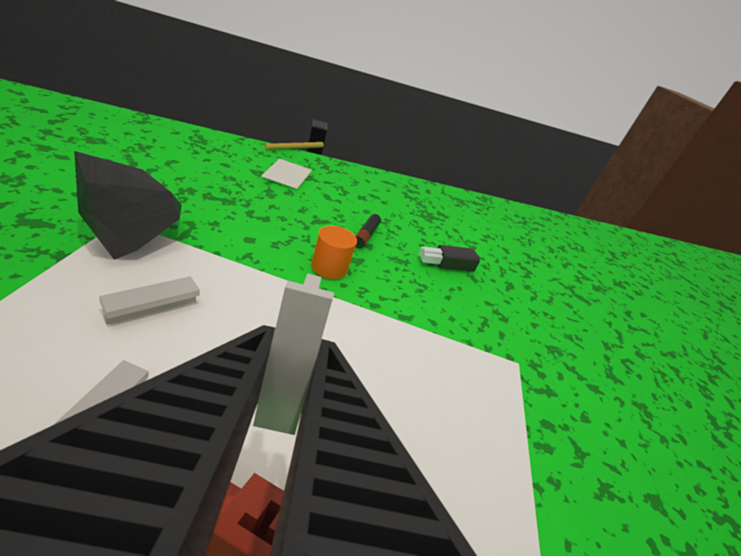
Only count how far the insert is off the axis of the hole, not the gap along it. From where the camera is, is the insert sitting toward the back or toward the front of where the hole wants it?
back
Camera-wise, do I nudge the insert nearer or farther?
nearer
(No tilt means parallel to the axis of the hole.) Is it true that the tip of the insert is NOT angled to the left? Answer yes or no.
yes
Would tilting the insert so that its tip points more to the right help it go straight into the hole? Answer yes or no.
no
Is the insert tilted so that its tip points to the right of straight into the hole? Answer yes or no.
yes
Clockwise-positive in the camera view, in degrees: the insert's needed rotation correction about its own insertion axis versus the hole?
19°
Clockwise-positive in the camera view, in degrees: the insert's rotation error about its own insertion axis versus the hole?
-19°
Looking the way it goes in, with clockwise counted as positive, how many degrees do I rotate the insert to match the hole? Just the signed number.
+19
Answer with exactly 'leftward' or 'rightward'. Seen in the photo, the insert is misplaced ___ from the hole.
leftward
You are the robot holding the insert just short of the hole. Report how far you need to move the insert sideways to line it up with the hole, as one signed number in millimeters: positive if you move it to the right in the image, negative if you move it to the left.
+8.1 mm
